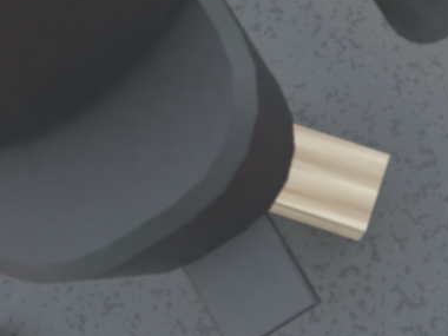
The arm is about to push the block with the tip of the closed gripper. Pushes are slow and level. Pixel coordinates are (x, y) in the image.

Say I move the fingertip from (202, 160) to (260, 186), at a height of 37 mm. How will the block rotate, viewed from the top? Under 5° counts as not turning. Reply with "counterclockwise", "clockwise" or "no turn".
counterclockwise

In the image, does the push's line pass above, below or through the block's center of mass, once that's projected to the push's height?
Below it

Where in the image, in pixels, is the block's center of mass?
(315, 181)

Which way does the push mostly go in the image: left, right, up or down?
right
